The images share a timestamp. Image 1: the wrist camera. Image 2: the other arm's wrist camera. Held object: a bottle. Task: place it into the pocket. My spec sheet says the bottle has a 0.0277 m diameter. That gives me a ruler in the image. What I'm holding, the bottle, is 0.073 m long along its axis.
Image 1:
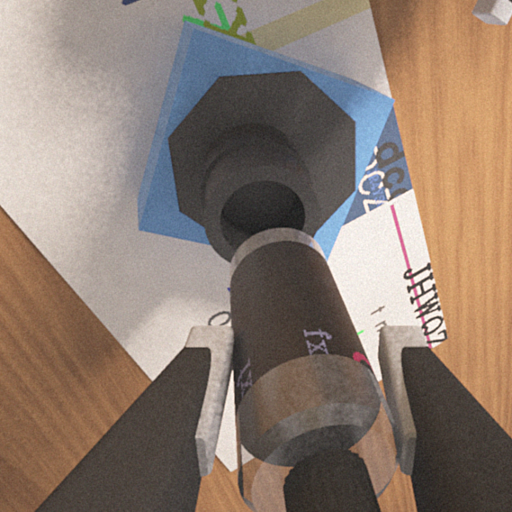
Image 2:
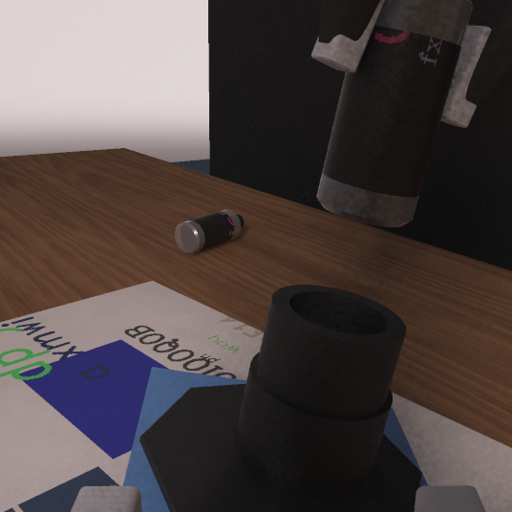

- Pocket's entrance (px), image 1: (263, 220)
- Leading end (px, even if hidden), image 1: (277, 267)
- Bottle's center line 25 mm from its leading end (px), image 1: (290, 326)
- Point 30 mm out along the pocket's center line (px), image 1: (273, 267)
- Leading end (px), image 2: (362, 213)
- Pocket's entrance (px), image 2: (338, 311)
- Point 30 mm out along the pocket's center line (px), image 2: (363, 216)
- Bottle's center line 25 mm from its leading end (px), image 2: (385, 126)
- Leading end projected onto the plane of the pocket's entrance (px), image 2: (337, 312)
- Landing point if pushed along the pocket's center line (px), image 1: (266, 218)
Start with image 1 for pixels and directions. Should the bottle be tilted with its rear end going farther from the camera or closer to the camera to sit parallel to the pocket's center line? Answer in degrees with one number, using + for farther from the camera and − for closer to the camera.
0
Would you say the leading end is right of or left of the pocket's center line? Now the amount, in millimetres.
1 mm right
